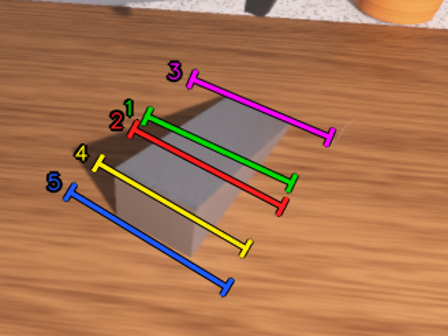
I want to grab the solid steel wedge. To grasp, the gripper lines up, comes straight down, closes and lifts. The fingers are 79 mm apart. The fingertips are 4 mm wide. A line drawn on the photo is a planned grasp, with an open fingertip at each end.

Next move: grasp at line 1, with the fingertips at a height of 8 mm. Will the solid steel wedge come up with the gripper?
Yes.
